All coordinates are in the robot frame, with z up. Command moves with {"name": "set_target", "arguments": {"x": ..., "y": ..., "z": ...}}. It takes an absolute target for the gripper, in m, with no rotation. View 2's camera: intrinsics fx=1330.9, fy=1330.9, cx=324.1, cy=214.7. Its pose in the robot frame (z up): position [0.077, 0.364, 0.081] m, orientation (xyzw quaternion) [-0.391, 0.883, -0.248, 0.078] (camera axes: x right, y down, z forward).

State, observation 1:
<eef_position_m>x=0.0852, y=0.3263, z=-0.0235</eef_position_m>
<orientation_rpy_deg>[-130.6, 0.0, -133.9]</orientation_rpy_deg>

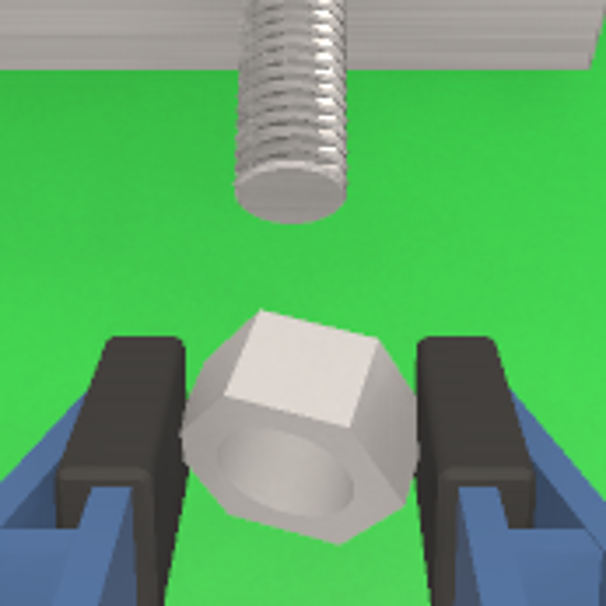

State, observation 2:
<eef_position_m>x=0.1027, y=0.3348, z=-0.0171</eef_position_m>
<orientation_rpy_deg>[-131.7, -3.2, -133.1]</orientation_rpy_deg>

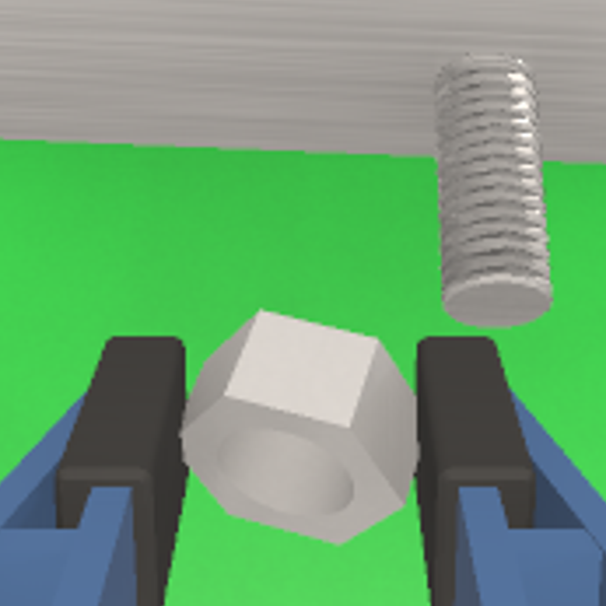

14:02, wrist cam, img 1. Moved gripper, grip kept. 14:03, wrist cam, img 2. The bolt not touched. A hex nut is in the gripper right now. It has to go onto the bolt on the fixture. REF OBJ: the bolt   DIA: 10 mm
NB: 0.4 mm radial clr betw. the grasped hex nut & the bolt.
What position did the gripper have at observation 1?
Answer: x=0.0852, y=0.3263, z=-0.0235
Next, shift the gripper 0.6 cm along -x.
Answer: {"name": "set_target", "arguments": {"x": 0.0967, "y": 0.3348, "z": -0.0171}}
